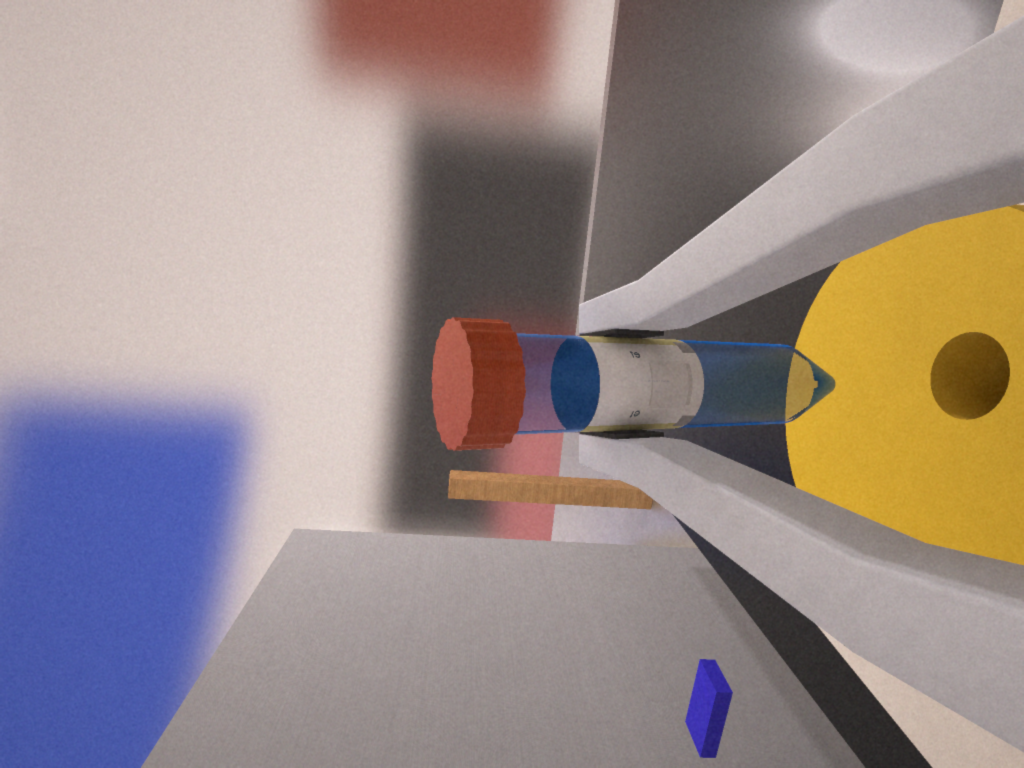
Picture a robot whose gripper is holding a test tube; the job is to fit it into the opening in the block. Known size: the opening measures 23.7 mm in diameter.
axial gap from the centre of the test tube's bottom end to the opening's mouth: 32.3 mm
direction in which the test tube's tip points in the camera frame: [0.91, 0.00, 0.41]
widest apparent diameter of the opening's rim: 89 px
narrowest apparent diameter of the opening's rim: 78 px
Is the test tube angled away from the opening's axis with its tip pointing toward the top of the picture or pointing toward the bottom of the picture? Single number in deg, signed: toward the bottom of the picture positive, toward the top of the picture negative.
-3
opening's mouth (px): (967, 375)
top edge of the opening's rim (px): (972, 331)
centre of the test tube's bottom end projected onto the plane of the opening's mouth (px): (932, 392)
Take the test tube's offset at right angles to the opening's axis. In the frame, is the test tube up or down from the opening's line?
It's down from the line in the frame.
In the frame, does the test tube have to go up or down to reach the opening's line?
It has to go up in the frame.
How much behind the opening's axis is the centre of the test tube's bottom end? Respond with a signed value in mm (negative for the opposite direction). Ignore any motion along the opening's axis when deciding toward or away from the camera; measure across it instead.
10.5
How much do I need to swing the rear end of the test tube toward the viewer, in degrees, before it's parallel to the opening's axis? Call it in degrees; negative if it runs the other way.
-19
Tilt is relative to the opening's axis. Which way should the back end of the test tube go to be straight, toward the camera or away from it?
Away from the camera, by 19°.
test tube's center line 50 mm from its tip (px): (689, 384)
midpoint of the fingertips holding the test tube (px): (602, 383)
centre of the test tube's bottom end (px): (826, 384)
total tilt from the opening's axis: 20°
